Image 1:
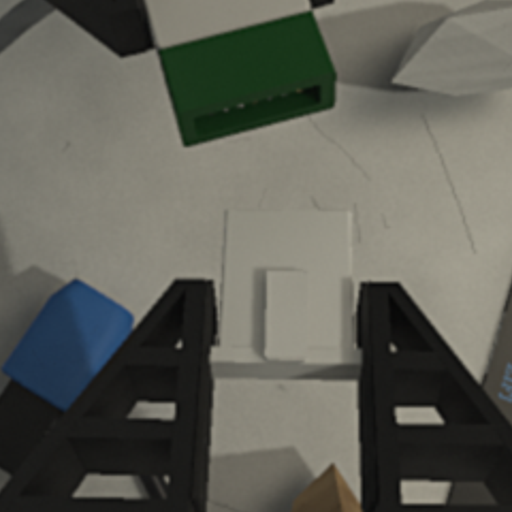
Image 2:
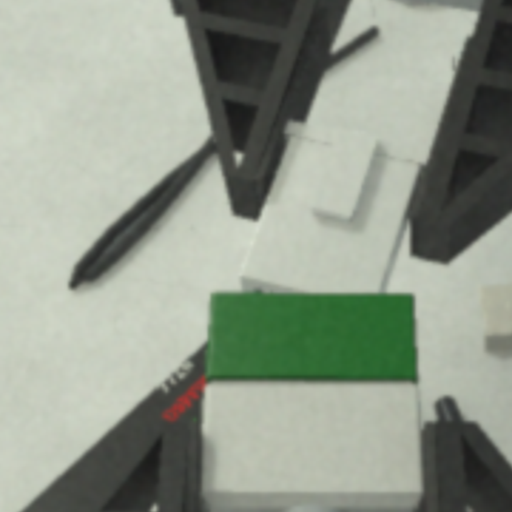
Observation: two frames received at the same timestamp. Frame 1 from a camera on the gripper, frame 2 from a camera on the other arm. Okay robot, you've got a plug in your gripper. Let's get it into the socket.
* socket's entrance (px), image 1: (258, 110)
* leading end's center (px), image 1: (287, 217)
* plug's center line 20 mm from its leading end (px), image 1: (286, 349)
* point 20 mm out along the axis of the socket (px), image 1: (303, 244)
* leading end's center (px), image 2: (306, 302)
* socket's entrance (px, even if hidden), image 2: (312, 316)
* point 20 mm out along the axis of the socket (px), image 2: (312, 173)
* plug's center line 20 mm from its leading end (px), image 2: (353, 166)
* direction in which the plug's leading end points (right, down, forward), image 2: [-0.30, 0.87, -0.39]
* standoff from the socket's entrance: 10.3 mm
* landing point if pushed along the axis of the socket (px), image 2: (306, 376)
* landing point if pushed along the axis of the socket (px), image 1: (266, 155)

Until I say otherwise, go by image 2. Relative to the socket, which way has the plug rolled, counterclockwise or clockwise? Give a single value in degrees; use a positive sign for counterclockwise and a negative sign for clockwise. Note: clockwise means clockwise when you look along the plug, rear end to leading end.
-3

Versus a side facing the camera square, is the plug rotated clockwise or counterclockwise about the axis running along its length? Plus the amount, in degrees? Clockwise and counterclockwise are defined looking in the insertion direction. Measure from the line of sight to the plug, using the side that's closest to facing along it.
clockwise, 12°

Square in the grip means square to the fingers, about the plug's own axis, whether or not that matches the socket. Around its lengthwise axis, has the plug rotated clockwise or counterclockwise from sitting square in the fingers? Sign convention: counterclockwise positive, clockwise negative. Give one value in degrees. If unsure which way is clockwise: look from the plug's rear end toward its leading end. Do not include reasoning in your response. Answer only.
0

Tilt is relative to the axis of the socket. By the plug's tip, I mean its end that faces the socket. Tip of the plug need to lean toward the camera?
Yes

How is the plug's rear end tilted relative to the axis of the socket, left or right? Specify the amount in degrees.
right, 17°

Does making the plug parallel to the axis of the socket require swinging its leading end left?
no

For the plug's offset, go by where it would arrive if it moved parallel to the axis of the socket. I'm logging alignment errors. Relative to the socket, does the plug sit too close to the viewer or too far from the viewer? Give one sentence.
It sits too far from the viewer.

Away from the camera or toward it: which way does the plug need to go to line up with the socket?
toward
